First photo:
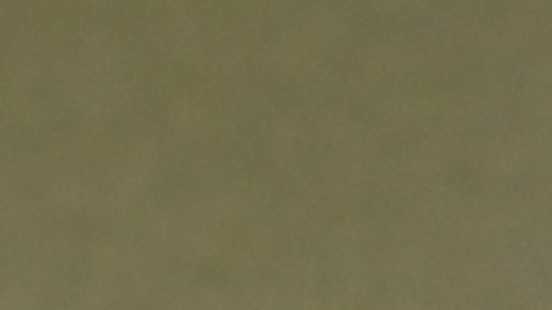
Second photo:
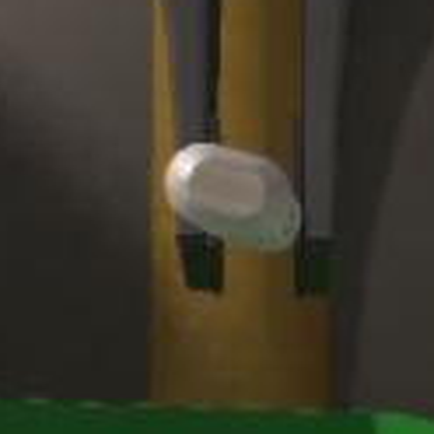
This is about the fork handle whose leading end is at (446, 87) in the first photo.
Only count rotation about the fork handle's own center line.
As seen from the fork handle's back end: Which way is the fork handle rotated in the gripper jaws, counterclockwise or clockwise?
Counterclockwise
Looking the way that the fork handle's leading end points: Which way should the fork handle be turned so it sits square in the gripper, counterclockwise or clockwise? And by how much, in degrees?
Clockwise, 14°
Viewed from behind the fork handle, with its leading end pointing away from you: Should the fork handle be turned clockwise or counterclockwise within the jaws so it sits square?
Clockwise
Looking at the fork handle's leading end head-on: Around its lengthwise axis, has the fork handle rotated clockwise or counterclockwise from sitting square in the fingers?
Clockwise
